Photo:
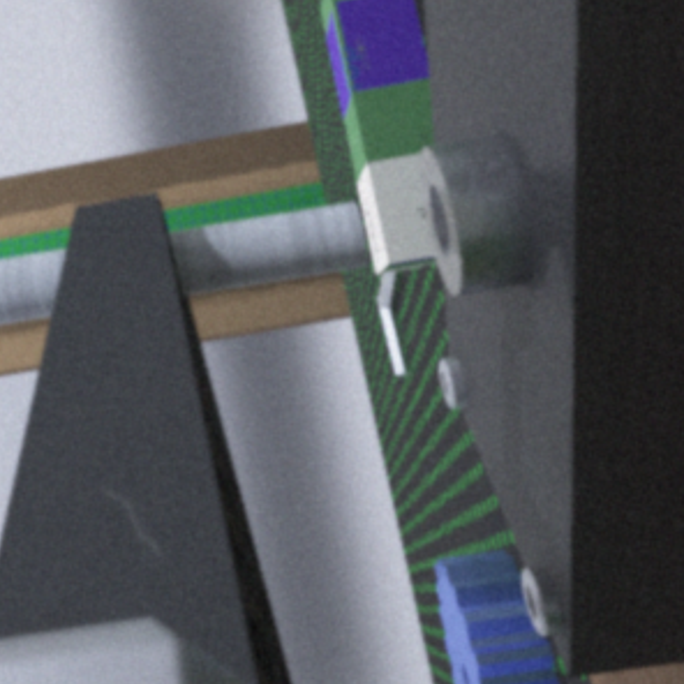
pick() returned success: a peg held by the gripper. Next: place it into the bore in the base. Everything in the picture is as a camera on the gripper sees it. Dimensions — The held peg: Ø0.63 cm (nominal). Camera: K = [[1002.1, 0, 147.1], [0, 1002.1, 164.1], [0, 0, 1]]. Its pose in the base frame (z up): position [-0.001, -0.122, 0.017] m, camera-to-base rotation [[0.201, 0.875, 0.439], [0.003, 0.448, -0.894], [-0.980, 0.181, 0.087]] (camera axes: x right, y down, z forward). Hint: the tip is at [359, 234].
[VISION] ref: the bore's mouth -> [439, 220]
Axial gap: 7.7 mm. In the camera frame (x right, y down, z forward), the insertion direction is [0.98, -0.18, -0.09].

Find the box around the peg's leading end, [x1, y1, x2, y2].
[352, 202, 366, 266]

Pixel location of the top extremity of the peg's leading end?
[353, 202]

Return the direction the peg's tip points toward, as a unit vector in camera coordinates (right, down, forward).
[0.98, -0.17, -0.07]

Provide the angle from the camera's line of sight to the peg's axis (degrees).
83

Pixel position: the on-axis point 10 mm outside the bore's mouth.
[335, 239]

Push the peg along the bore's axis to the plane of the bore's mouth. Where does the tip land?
[439, 220]

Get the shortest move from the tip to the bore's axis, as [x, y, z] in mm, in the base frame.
[0.1, -0.1, 0.0]

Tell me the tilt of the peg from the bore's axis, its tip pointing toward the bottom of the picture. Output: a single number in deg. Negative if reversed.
1

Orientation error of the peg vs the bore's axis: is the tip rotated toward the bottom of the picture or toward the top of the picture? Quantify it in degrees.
1° down

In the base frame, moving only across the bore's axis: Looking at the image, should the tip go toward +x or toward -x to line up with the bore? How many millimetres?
0.1 mm +x

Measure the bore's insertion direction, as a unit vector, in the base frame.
[0.00, 0.00, -1.00]

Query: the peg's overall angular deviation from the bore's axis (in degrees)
1
